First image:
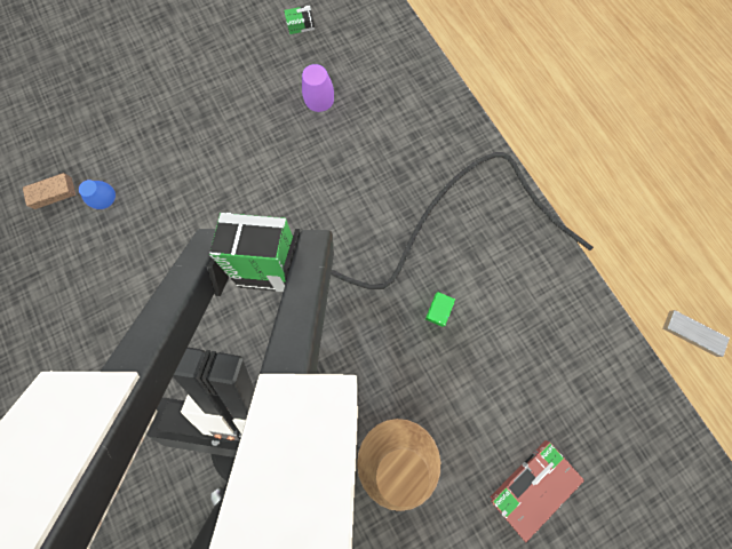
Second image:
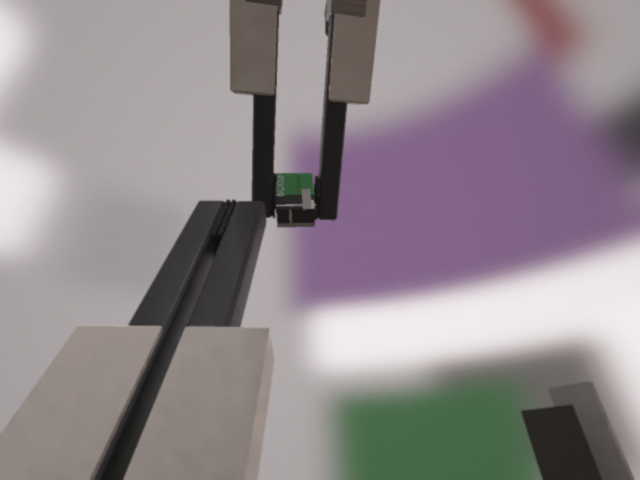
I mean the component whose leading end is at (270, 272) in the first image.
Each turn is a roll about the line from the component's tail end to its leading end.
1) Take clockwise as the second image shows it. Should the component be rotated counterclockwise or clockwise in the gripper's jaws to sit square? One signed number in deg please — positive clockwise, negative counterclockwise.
4.8
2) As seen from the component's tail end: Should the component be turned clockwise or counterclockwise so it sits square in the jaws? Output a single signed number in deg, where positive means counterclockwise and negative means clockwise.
4.8
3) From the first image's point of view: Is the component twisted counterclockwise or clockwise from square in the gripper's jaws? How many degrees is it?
clockwise, 4.8°
